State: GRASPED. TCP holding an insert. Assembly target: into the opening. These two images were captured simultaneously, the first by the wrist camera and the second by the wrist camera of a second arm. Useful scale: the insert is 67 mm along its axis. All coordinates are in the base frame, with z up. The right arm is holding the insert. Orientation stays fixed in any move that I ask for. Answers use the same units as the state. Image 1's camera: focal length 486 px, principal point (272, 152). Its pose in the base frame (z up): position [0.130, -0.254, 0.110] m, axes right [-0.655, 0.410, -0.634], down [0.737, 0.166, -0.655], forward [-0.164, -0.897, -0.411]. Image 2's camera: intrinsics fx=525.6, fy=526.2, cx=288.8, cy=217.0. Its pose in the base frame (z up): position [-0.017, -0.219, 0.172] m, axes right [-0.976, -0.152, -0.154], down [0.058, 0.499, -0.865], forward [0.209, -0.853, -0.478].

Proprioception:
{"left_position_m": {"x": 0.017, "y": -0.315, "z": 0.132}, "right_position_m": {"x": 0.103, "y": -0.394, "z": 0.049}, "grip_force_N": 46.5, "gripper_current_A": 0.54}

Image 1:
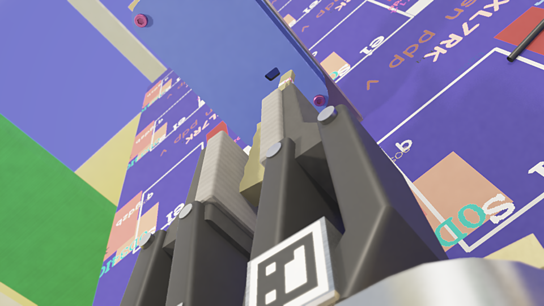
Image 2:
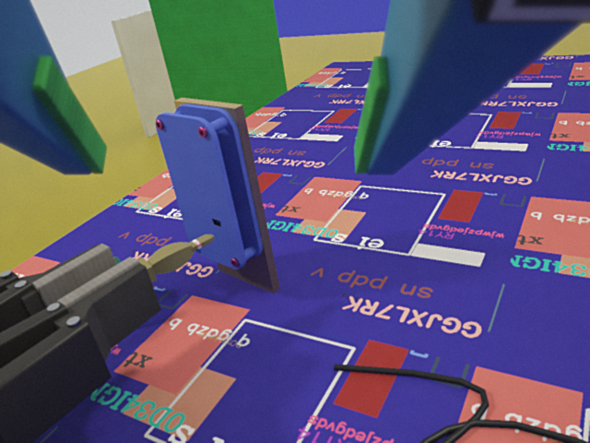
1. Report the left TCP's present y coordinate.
-0.315 m

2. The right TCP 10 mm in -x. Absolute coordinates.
{"x": 0.093, "y": -0.394, "z": 0.049}
